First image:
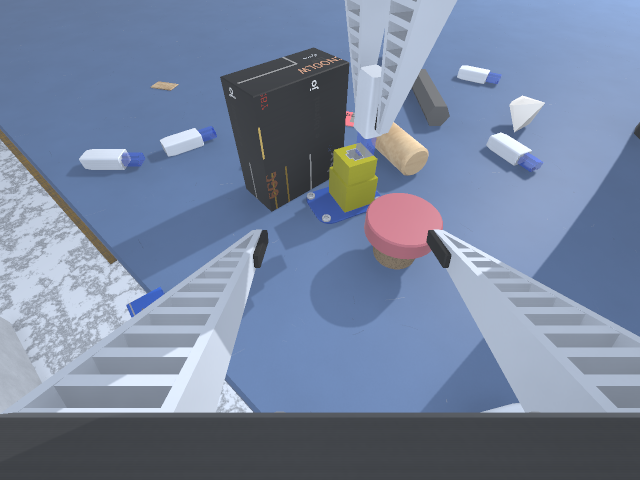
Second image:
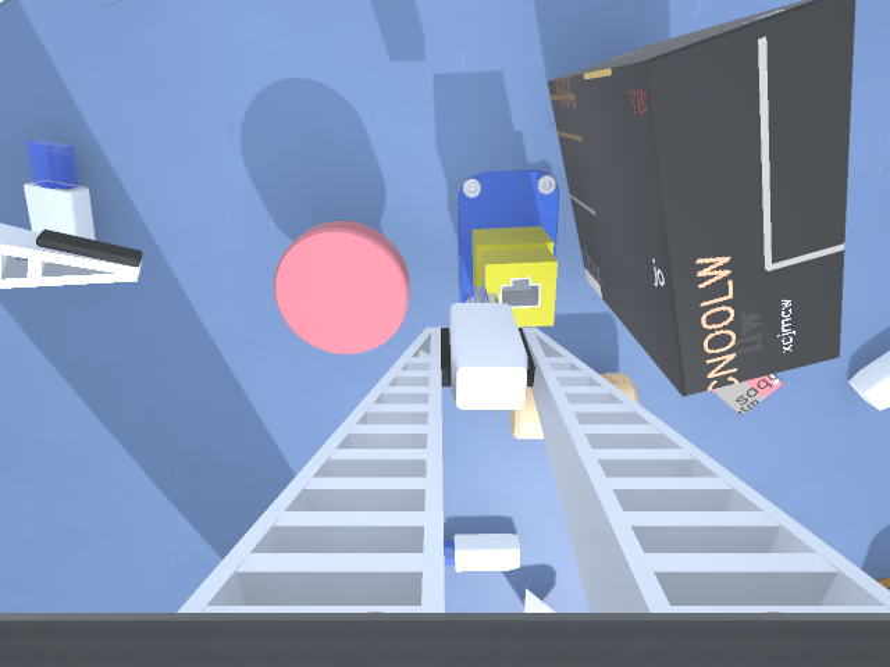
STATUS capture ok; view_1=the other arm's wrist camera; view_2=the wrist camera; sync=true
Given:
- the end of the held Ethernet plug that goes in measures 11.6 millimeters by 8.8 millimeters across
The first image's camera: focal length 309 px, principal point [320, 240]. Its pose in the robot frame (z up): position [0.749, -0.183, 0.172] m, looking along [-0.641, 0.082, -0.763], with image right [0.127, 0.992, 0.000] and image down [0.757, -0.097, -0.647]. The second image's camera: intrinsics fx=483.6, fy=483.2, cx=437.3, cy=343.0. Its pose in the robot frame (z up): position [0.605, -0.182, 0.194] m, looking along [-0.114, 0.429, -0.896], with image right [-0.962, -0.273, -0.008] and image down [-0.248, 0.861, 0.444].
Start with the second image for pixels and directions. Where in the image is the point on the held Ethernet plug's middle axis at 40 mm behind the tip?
[487, 366]
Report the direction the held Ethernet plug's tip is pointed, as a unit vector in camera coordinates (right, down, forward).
[0.01, -0.44, 0.90]
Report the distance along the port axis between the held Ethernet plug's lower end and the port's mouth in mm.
11.9 mm
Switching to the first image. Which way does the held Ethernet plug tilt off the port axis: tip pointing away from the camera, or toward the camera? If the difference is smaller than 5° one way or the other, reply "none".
none
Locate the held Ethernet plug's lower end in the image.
[364, 152]
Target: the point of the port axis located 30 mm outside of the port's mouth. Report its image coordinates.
[359, 114]
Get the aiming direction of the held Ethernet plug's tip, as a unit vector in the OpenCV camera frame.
[0.00, 0.65, 0.76]
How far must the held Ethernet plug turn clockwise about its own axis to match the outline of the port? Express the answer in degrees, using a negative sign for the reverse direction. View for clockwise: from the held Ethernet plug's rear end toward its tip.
-2.7
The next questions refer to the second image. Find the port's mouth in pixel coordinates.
[520, 296]
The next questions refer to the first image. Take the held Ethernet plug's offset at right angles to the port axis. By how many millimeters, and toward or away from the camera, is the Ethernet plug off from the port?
14.2 mm toward the camera.
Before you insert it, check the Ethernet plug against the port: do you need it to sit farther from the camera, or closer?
Farther
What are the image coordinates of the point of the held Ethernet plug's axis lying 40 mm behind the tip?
[372, 90]
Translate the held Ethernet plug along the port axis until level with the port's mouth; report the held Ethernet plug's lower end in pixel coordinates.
[362, 167]
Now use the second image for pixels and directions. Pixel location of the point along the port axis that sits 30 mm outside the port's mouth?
[536, 334]
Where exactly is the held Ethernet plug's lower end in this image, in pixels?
[476, 303]
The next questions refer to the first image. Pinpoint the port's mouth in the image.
[355, 154]
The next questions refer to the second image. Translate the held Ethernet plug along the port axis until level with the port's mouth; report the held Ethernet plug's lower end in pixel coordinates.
[474, 289]
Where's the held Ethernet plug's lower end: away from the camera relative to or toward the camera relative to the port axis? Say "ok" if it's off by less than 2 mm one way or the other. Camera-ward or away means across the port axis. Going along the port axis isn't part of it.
Toward
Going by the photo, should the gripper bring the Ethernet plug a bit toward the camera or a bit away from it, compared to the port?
A bit away from the camera, 6.8 mm.
